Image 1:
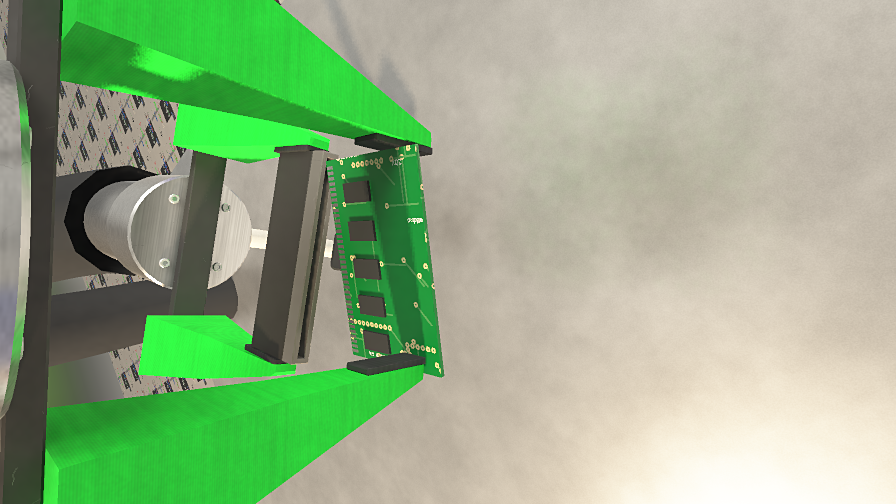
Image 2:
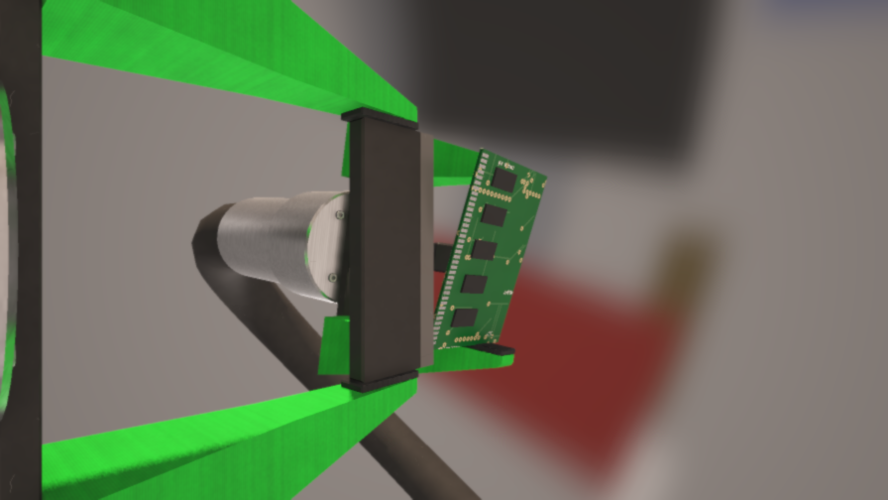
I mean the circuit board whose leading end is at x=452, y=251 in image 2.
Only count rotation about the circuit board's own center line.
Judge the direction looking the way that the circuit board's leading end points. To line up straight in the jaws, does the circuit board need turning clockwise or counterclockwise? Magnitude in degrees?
clockwise, 11.9°
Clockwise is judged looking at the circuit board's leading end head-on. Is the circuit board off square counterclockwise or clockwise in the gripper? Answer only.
clockwise
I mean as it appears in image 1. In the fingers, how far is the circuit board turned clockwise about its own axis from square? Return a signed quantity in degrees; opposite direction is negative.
-11.9
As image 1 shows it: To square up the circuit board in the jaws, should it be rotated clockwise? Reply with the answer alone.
yes
